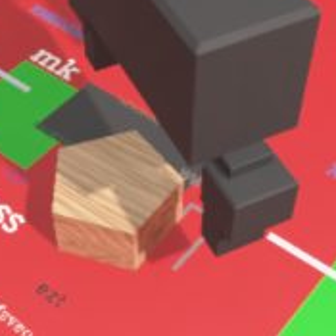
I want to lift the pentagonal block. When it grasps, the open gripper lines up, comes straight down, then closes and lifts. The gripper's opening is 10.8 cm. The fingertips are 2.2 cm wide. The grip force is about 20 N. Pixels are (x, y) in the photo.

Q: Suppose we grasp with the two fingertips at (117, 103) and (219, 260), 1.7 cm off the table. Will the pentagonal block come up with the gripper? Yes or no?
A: Yes
